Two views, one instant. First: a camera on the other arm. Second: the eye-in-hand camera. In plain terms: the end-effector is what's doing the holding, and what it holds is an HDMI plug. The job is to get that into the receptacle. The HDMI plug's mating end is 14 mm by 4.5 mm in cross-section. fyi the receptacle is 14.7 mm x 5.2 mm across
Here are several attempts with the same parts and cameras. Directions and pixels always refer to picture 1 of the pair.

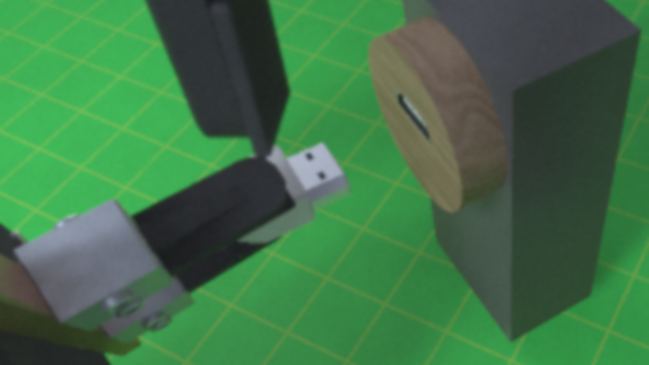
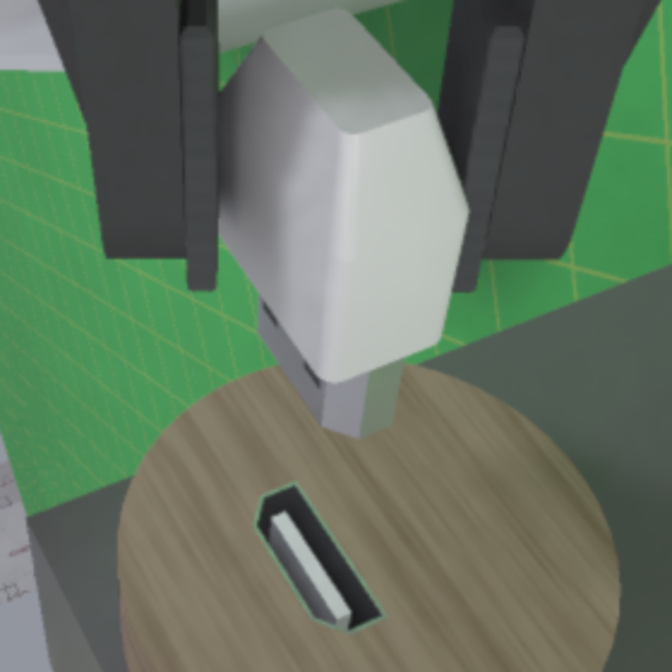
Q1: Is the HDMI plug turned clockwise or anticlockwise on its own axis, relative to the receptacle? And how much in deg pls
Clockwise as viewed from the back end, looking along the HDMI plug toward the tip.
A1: 1 degree clockwise
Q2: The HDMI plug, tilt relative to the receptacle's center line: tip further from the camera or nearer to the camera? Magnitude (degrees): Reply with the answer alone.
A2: 2 degrees further
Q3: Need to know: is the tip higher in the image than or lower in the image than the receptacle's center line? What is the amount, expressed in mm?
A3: 2.8 mm lower
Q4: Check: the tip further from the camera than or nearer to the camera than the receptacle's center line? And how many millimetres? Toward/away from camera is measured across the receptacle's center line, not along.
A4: 2.4 mm nearer

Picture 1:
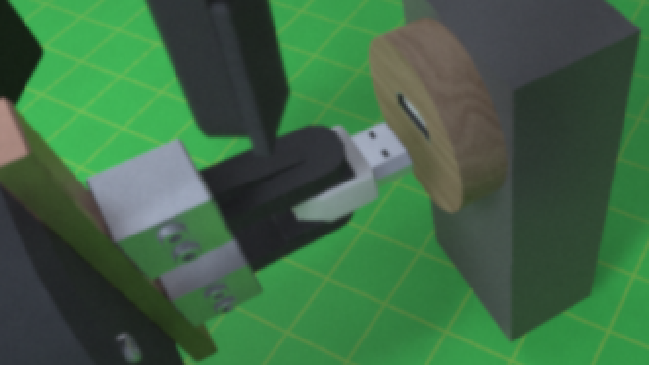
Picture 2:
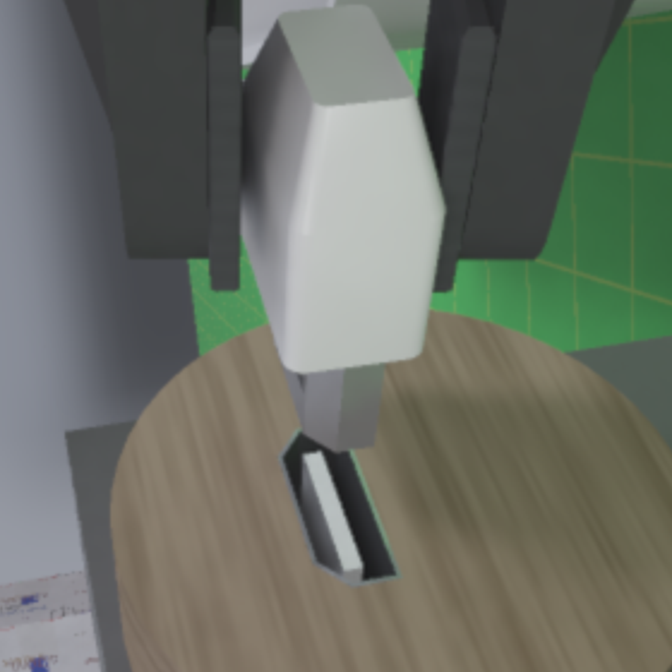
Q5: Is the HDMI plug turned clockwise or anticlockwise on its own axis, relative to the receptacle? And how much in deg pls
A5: 2 degrees clockwise
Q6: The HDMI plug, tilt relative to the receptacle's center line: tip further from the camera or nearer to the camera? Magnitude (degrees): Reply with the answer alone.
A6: 0 degrees
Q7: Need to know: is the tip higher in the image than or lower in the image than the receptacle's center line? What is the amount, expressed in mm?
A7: 4.2 mm lower
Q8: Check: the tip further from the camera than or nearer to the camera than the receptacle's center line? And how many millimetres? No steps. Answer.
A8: 3.8 mm nearer

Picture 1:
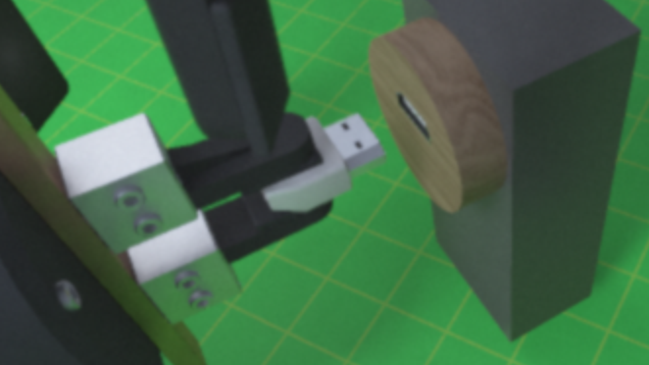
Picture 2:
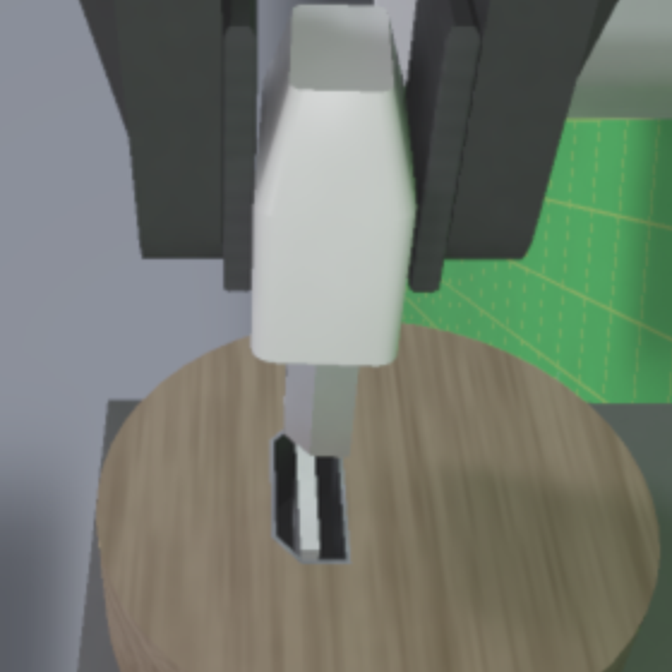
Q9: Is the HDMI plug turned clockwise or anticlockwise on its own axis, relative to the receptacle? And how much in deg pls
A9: 3 degrees clockwise
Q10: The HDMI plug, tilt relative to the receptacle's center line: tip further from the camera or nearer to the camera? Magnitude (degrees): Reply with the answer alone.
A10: 0 degrees
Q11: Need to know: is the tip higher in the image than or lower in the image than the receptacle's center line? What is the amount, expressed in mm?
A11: 0.0 mm
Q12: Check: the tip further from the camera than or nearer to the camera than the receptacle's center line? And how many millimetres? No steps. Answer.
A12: 0.1 mm further
